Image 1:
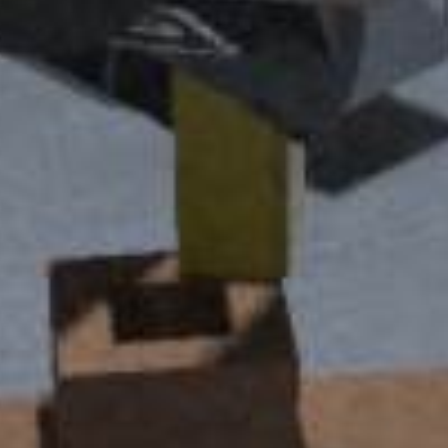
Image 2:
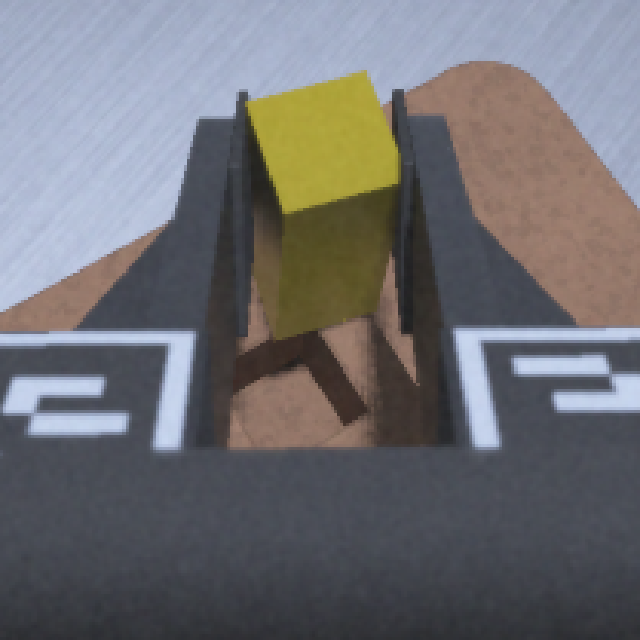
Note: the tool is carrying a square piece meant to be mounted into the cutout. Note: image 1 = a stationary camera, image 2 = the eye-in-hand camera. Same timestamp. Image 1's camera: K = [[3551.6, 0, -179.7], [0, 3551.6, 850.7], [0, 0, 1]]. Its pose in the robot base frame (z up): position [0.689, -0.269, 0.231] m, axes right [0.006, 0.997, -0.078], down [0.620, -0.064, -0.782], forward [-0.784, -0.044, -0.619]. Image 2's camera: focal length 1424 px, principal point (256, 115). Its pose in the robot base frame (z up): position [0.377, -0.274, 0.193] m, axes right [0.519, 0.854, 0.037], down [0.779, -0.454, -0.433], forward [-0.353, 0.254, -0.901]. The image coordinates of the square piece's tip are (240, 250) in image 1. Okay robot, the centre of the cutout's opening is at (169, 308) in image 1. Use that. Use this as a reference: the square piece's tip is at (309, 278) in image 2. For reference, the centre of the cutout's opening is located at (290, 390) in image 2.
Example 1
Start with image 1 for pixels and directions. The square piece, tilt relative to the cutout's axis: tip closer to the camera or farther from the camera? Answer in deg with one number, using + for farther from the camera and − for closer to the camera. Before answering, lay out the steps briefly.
Tip at (240, 250)
10 mm back along its center line: (240, 167)
If it were straight, that would be at (240, 169)
The difference has a component of 2.0 px farther from the camera
At about 4.3 px/mm, that's 2.0 / 4.3 = 0.5 mm
Its rear end leans asin(0.5 / 10) = 3° that way, so its tip points closer to the camera
Answer: -3

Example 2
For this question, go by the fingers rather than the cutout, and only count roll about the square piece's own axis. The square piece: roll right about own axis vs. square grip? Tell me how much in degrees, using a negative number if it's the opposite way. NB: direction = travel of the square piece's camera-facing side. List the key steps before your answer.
Across its tip, its midline runs from (186, 248) to (296, 252)
Square in the fingers, that would run from (191, 240) to (291, 259)
So it's rolled about 17° right
Answer: 17

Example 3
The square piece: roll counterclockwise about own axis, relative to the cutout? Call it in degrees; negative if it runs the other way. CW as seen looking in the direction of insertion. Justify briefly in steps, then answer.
Across its tip, its midline runs from (186, 248) to (296, 252)
Matched to the cutout, that would run from (185, 254) to (296, 246)
So it's rolled about 14° clockwise
Answer: -14

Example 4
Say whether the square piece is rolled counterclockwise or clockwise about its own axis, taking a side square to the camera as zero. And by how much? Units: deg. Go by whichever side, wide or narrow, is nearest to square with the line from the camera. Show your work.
Across its tip, its midline runs from (186, 248) to (296, 252)
Square to the camera, that would run from (185, 251) to (296, 248)
So it's rolled about 9° clockwise
Answer: 9° clockwise

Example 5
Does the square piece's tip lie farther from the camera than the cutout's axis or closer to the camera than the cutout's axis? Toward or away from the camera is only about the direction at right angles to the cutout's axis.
farther

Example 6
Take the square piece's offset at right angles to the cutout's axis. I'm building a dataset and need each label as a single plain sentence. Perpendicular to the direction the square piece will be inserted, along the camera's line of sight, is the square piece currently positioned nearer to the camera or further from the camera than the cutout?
It is positioned further from the camera.

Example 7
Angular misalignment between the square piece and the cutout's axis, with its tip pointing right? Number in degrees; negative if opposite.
0
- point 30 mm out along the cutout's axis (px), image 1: (165, 56)
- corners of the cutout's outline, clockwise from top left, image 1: (106, 282), (224, 274), (235, 334), (114, 342)
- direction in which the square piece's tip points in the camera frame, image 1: [0.08, 0.81, 0.58]
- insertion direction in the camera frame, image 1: [0.08, 0.78, 0.62]
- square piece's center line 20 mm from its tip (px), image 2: (318, 208)
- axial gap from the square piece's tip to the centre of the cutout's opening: 0.9 mm
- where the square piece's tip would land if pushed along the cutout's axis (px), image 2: (308, 280)
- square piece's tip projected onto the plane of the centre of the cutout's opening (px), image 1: (240, 257)

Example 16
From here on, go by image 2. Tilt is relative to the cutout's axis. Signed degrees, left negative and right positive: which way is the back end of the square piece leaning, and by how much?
-2°

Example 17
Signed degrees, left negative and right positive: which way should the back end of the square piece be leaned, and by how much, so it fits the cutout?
+2°
